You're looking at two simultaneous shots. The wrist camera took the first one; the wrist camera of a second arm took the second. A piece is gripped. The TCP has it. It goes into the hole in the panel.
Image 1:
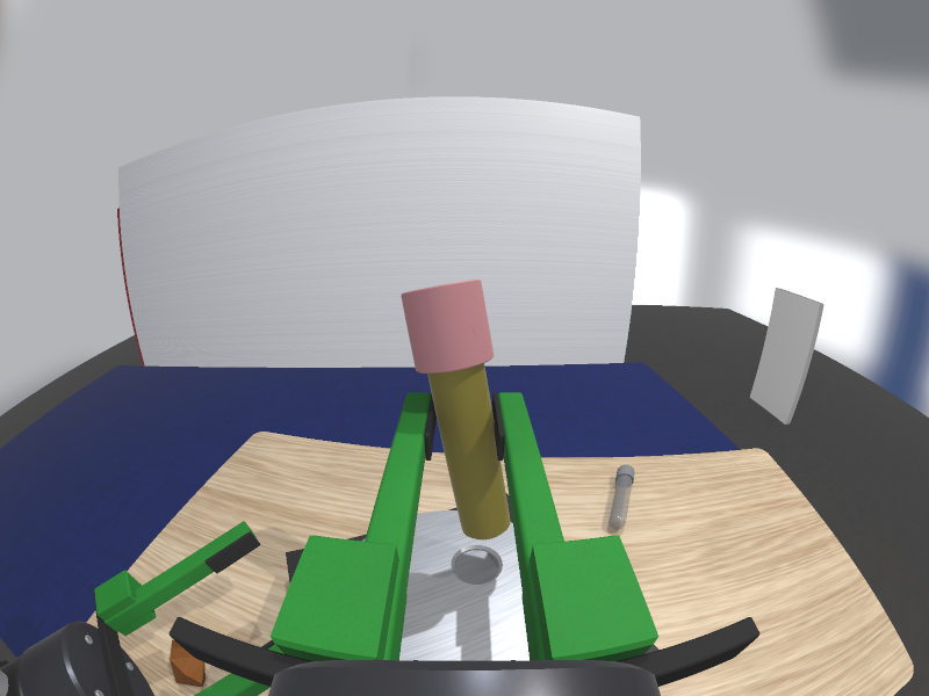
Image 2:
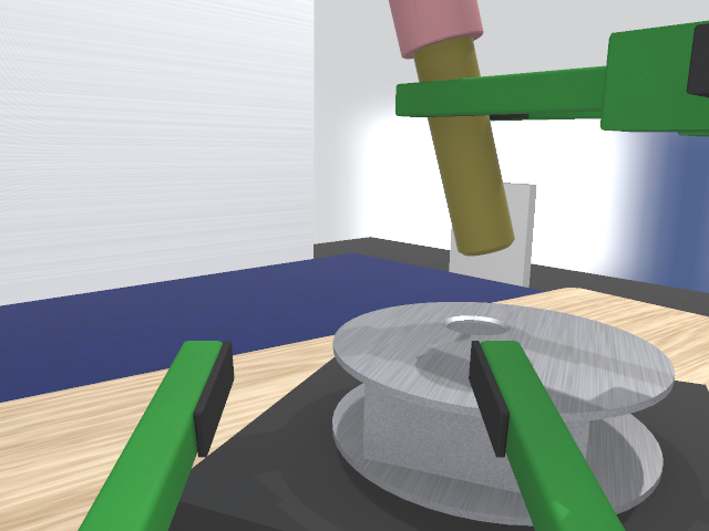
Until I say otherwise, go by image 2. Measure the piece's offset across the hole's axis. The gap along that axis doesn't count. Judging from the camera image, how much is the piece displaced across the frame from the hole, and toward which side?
2 mm toward the right

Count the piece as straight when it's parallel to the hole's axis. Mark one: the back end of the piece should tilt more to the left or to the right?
right

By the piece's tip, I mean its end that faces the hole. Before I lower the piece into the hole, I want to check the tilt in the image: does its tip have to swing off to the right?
No

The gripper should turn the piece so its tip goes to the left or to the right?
So the tip goes to the left.

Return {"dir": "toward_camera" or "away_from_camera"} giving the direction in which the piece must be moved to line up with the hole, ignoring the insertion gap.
{"dir": "toward_camera"}

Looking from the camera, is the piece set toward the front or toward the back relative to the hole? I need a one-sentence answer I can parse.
It is set toward the back.

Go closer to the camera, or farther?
Closer.
